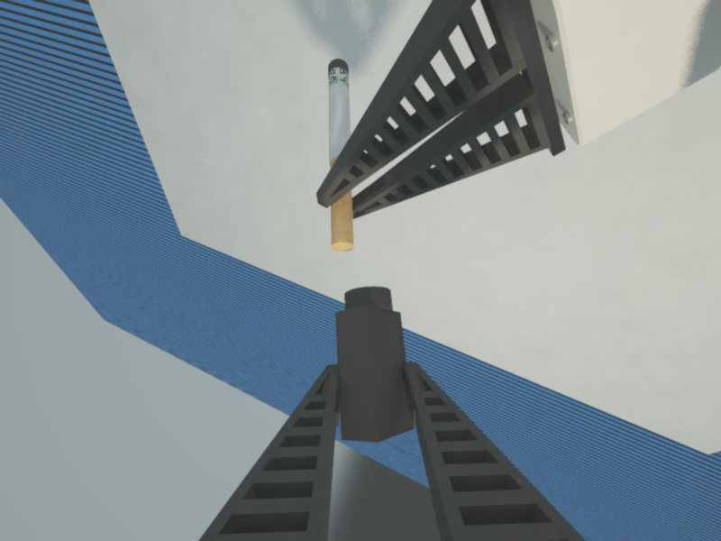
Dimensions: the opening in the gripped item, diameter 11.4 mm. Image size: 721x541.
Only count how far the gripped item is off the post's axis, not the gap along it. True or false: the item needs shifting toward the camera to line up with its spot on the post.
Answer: True
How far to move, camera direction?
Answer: 6.6 mm toward the camera.
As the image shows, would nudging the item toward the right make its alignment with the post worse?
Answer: Yes
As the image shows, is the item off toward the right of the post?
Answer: Yes
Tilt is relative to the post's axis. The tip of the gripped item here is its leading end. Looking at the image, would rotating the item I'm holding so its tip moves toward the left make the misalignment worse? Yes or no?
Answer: Yes
